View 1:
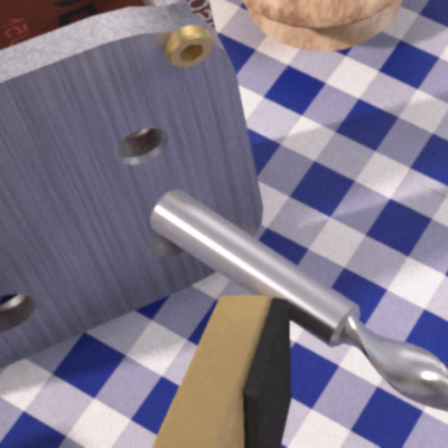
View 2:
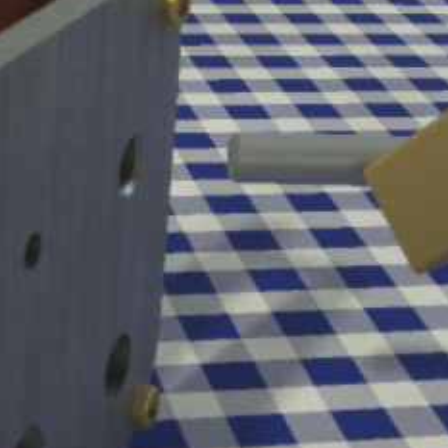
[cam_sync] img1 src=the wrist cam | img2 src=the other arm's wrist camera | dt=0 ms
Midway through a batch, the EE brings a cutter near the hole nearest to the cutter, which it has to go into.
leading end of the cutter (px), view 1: [163, 207]
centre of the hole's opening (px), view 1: [141, 146]
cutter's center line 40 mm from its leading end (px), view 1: [420, 376]
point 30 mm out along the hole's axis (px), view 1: [225, 328]
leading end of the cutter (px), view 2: [230, 157]
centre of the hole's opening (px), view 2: [131, 165]
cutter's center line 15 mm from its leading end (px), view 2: [355, 160]
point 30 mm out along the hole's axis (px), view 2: [370, 216]
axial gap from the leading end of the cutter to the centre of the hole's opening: 12.7 mm
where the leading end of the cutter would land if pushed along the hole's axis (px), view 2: [130, 136]
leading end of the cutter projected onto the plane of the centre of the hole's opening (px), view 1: [129, 133]
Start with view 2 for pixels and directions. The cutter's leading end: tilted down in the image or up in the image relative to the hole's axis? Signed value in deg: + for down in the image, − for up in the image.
+10.3
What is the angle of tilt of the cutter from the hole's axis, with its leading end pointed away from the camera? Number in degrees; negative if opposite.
-26.7
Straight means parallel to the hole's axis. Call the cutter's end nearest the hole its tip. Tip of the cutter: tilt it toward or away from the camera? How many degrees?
Away, 26.7°
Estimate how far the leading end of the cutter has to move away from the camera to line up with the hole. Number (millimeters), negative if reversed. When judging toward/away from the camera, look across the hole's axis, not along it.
+2.4
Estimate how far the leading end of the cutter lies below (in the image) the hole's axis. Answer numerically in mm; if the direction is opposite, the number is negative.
-3.4
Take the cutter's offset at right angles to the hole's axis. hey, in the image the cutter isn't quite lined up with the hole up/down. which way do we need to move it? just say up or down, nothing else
down
